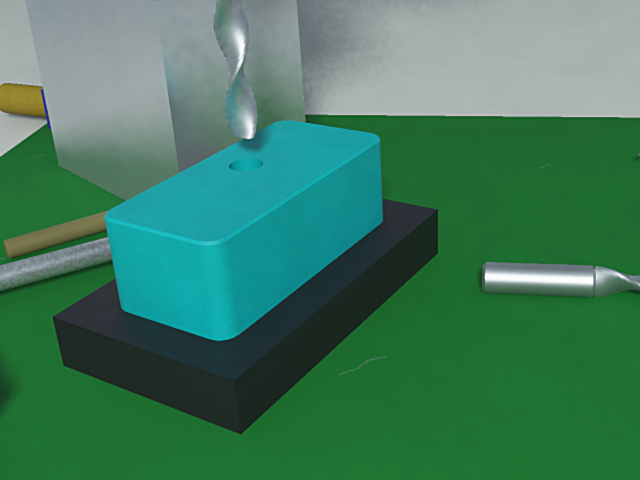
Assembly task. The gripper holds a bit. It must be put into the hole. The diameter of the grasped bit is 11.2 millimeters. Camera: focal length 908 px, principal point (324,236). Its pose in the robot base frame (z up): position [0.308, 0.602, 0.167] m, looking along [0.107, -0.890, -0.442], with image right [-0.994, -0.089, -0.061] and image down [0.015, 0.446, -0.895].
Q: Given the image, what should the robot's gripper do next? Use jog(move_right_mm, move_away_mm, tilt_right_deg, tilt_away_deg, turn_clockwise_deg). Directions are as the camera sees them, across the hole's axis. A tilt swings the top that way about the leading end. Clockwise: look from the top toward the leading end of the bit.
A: jog(0.0, 0.0, 0, 0, 0)

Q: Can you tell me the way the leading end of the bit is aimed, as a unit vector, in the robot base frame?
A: [0.00, 0.00, -1.00]

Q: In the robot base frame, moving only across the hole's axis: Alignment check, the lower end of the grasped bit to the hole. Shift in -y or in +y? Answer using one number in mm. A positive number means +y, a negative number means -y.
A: 0.0

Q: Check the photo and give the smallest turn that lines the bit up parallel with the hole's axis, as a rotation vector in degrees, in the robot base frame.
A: [0, 0, 0]

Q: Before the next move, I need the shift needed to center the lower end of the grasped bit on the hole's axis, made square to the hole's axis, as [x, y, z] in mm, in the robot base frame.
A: [0.0, 0.0, 0.0]

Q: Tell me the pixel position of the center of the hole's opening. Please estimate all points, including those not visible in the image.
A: (246,164)

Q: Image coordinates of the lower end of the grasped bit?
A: (242,134)

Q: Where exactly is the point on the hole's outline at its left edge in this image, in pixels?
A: (229,166)

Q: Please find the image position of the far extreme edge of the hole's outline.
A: (245,158)

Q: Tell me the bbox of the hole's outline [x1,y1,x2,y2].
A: [229, 158, 263, 171]

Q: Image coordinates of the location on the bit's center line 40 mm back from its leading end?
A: (229,16)

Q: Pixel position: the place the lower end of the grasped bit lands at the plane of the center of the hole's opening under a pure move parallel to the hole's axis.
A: (246,164)

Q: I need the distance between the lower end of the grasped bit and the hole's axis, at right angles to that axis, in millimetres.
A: 0.0 mm
